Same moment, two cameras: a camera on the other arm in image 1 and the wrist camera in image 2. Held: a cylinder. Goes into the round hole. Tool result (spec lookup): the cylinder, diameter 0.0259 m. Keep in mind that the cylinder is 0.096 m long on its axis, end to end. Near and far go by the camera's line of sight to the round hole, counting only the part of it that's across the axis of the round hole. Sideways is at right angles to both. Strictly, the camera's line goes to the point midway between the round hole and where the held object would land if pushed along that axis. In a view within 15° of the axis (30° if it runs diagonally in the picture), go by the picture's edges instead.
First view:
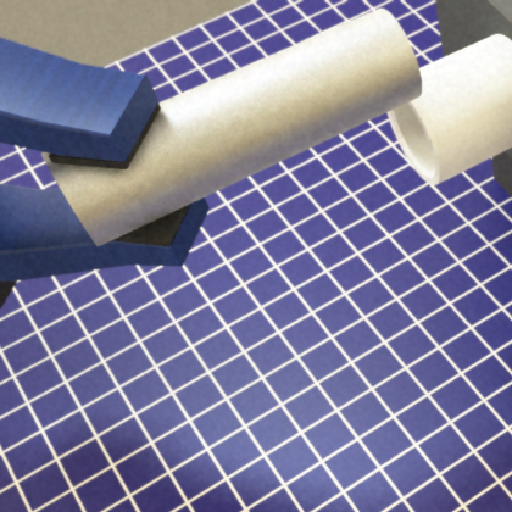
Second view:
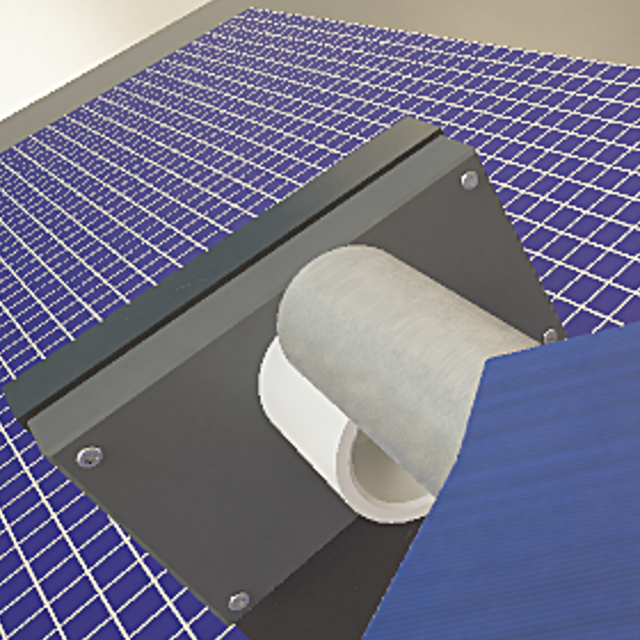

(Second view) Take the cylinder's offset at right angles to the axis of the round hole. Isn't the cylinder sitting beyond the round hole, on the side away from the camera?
No

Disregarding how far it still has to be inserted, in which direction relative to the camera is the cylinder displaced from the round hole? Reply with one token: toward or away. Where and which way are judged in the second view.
toward

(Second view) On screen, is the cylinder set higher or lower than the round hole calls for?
higher

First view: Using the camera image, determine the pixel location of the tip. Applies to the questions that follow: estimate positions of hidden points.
[399, 54]

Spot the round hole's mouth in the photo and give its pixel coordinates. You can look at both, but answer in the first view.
[411, 135]

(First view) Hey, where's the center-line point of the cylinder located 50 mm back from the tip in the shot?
[237, 126]

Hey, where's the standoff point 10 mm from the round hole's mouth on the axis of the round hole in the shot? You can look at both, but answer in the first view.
[383, 148]

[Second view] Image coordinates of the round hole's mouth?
[418, 443]

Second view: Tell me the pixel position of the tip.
[349, 315]

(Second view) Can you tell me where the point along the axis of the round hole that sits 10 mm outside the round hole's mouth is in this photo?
[444, 465]

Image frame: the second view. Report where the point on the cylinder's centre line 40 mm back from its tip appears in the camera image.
[466, 401]

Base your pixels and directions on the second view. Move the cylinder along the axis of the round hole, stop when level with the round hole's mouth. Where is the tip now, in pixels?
[349, 315]

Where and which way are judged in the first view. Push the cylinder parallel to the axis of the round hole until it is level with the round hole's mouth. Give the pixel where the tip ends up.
[399, 53]
